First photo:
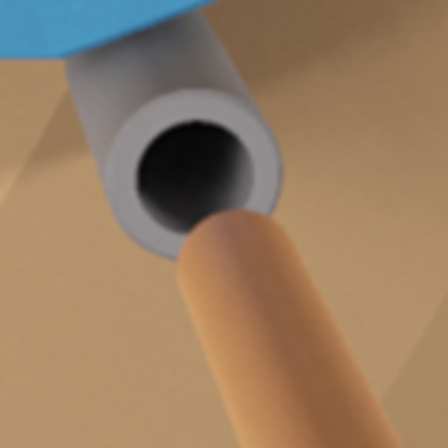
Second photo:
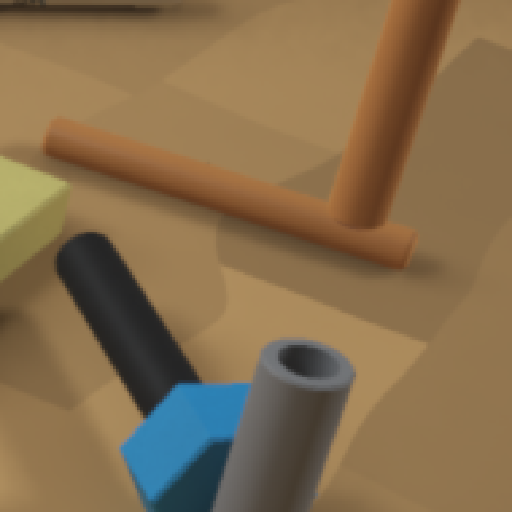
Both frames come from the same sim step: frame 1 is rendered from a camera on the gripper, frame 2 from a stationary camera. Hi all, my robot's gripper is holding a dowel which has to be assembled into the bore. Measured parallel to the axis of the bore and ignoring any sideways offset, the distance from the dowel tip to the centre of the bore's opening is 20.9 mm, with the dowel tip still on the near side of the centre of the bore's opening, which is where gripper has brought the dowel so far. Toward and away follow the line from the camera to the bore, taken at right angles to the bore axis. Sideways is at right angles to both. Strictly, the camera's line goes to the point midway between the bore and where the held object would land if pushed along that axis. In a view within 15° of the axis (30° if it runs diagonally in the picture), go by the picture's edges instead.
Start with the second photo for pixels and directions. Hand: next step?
It's lined up and straight, so push it straight in.
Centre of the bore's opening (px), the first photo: x=194, y=178
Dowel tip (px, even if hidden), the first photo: x=236, y=264
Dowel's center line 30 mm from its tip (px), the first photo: x=310, y=427
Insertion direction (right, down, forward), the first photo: [0.00, -0.32, 0.95]
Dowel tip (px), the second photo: x=355, y=218
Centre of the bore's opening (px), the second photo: x=308, y=361
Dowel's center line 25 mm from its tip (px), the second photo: x=416, y=29
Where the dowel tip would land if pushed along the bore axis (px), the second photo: x=309, y=361
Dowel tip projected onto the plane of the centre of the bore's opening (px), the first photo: x=196, y=177
